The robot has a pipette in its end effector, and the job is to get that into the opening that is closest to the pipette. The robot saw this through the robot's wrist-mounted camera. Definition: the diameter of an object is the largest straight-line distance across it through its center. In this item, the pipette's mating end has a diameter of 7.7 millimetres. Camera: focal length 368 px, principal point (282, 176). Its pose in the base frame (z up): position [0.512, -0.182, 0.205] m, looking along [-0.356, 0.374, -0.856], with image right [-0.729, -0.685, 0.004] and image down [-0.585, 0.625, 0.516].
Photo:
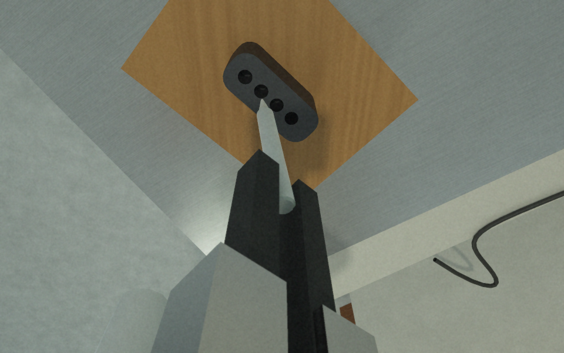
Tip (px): (262, 100)
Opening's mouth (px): (261, 91)
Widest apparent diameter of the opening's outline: 14 px
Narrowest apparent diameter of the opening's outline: 14 px
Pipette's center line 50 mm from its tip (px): (271, 143)
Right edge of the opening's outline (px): (268, 92)
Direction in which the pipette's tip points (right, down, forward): [-0.13, -0.60, 0.79]
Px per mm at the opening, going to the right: 1.5
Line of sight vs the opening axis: 18°
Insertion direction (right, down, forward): [0.00, -0.52, 0.86]
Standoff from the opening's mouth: 17 mm
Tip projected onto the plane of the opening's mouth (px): (263, 91)
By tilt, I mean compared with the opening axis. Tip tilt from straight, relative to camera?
5° toward the camera.
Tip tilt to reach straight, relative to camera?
5° away from the camera.
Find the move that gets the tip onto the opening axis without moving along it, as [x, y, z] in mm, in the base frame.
[0.8, 1.0, 0.0]
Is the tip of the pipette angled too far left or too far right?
Too far left
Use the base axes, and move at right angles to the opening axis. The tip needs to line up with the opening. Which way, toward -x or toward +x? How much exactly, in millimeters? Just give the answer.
+x, 1 mm
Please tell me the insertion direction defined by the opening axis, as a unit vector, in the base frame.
[0.00, 0.00, -1.00]
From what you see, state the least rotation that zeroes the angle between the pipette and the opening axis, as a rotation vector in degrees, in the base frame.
[0, 10, 0]
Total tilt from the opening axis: 10°
